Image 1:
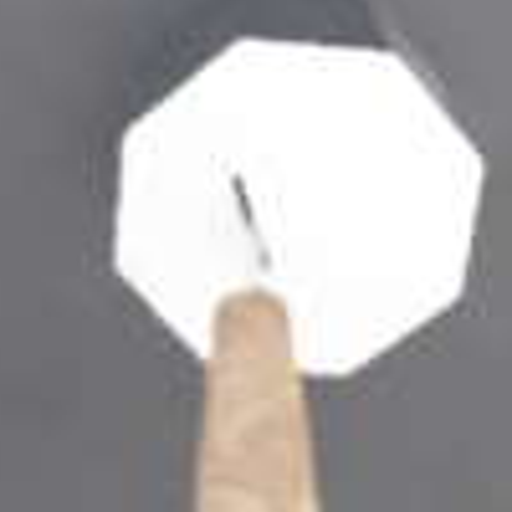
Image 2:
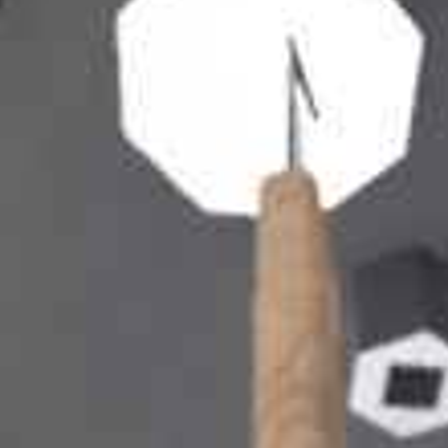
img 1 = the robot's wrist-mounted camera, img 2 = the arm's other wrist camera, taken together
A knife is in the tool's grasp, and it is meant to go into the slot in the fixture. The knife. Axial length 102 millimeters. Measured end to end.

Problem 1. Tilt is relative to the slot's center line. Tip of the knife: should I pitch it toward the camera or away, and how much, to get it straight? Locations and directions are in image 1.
Toward, 6°

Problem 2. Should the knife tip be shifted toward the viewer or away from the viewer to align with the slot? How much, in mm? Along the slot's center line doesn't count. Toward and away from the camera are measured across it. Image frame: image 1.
Toward, 3.2 mm

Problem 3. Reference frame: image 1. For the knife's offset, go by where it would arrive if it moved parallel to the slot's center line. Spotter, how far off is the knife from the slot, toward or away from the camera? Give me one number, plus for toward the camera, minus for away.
-3.2 mm

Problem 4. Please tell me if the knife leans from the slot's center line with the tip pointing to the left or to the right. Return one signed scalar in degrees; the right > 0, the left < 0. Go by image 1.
1

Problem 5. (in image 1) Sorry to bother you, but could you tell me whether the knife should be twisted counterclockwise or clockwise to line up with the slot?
Counterclockwise
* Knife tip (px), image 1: (261, 265)
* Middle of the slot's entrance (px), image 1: (251, 223)
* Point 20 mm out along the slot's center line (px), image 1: (256, 287)
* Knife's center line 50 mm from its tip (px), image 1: (262, 433)
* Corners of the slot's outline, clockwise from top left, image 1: (227, 175), (242, 170), (274, 271), (260, 275)
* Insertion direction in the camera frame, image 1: [0.00, -0.36, 0.93]
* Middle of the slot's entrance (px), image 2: (303, 79)
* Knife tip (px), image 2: (295, 82)
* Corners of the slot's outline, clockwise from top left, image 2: (281, 35), (293, 31), (323, 120), (311, 124)
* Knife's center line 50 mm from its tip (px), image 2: (299, 289)
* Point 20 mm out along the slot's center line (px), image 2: (300, 138)
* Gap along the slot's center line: 7.3 mm
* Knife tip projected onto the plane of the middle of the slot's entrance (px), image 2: (296, 61)
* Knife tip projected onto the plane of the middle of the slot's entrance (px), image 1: (259, 243)

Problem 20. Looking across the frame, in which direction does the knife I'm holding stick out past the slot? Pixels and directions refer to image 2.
To the left.
